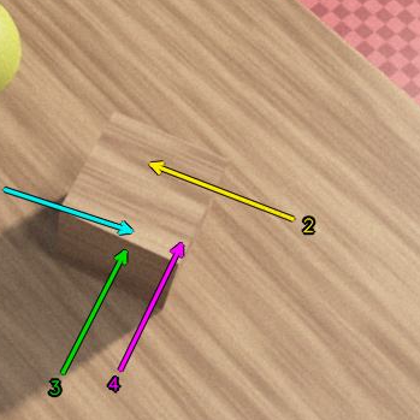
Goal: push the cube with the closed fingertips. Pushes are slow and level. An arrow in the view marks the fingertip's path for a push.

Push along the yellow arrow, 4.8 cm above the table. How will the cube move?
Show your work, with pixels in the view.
The push goes from [292, 219] to [151, 164].
In the view, it goes mostly left.
The center of mass is at [139, 213]. Projected to the push's height, it's at [144, 190].
The push's line passes above the center of mass.
Pushing left, above the center of mass, turns it counterclockwise.
Answer: It slides, and turns counterclockwise by about 25° (seen from above).
